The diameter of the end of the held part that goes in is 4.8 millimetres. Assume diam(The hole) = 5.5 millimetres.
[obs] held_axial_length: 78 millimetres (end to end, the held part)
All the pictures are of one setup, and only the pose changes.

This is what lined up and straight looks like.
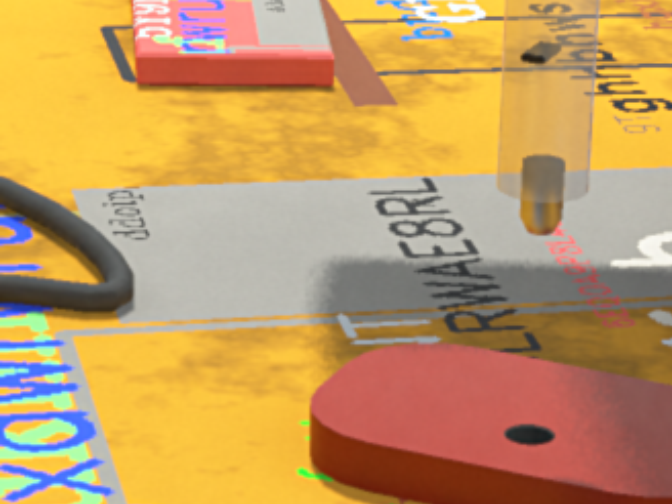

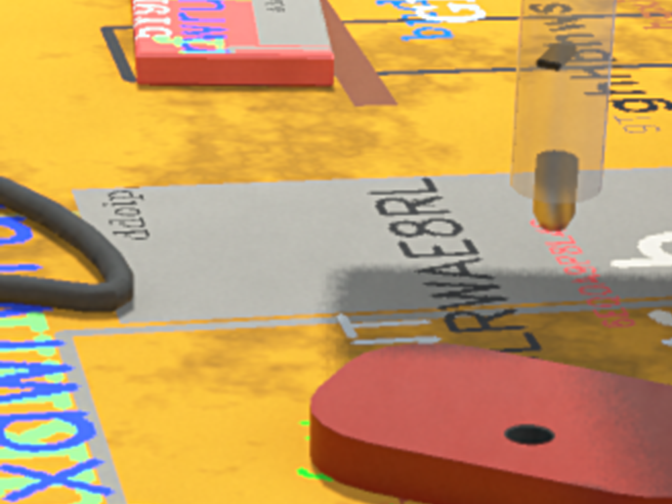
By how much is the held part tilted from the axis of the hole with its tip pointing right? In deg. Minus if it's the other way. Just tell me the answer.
-0.8
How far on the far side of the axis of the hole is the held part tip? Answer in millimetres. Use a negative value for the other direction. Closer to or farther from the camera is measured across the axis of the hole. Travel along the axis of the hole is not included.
0
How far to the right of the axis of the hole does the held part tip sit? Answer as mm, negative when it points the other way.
1
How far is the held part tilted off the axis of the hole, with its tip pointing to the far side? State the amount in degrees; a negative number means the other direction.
5.9
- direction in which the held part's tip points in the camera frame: [-0.08, 0.87, 0.49]
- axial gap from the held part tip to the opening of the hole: 26 mm

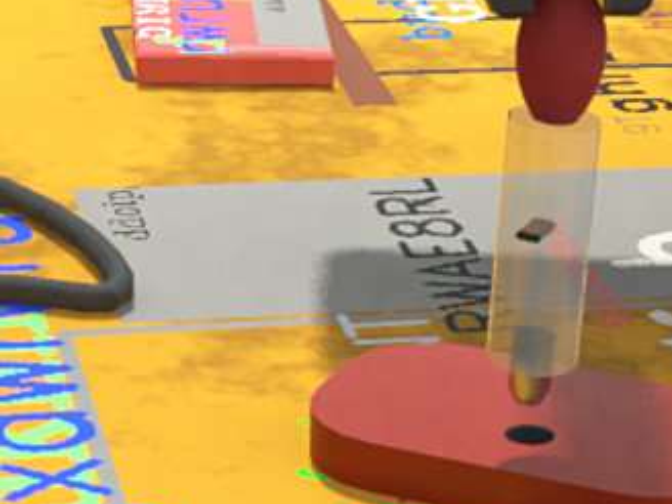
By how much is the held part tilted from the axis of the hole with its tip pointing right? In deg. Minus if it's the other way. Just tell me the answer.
-2.3
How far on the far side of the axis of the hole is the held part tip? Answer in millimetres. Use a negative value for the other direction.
-5
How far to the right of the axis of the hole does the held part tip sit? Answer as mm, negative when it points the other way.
0
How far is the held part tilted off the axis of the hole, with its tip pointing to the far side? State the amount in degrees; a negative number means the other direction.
0.1
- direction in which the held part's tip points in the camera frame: [-0.10, 0.91, 0.40]
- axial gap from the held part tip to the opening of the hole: 6 mm

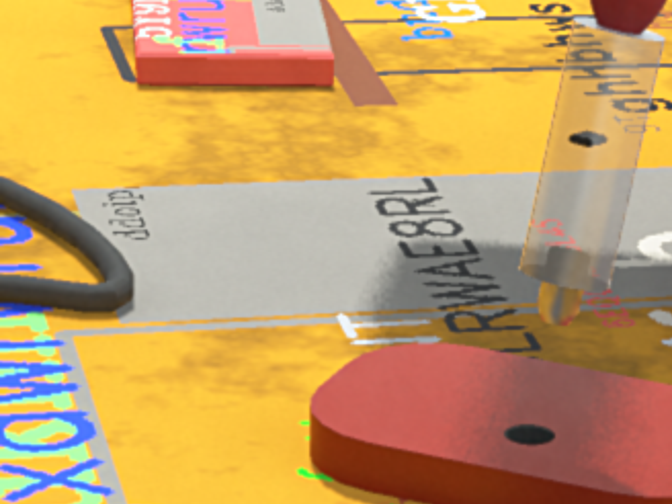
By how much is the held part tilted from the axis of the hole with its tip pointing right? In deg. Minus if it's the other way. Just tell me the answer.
-9.1
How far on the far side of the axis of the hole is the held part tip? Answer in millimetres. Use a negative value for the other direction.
-3
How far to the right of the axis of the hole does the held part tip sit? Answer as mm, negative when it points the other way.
2
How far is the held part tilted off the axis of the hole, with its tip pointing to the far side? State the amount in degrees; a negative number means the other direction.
-9.5
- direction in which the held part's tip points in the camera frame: [-0.22, 0.95, 0.24]
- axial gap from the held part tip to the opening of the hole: 16 mm

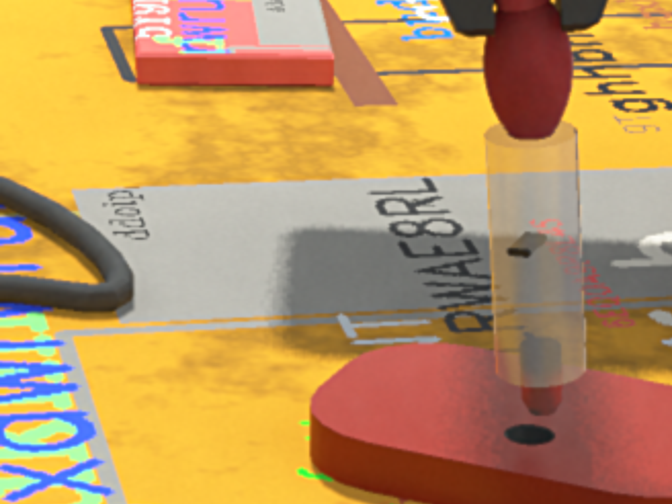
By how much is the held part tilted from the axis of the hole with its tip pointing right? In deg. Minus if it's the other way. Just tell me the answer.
5.0
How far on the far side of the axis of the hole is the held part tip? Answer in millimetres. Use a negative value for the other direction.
0
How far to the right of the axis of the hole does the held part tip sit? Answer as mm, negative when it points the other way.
1
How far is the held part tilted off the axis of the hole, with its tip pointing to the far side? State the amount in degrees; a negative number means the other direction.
0.9
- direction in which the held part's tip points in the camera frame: [0.02, 0.91, 0.42]
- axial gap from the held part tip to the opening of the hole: 3 mm
